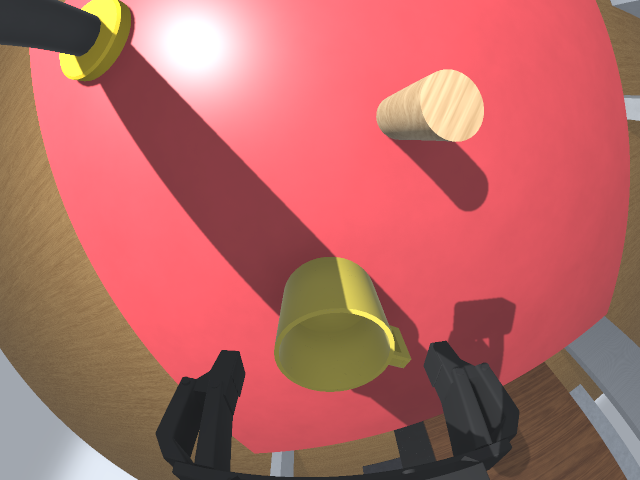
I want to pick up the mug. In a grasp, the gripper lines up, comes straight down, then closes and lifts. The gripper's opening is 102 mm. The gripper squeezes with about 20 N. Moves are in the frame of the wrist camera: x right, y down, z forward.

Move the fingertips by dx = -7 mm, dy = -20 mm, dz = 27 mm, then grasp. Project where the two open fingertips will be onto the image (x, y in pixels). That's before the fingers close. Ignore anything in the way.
[241, 314] and [403, 309]

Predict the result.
The fingers miss it, and close on air.

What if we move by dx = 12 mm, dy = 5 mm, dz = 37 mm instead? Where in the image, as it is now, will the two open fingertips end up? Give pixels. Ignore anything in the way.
[275, 347] and [423, 339]

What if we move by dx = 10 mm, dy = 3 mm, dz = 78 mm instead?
[281, 326] and [403, 320]

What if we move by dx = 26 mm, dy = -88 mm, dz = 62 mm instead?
[298, 210] and [430, 209]

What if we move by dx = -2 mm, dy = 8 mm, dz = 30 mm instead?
[252, 353] and [406, 347]

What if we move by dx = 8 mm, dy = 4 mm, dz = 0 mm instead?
[258, 370] and [439, 359]

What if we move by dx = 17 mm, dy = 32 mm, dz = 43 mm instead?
[284, 377] and [422, 368]

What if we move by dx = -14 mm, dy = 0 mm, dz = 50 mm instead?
[242, 332] and [383, 329]

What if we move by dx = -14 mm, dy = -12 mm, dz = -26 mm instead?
[196, 360] and [422, 356]
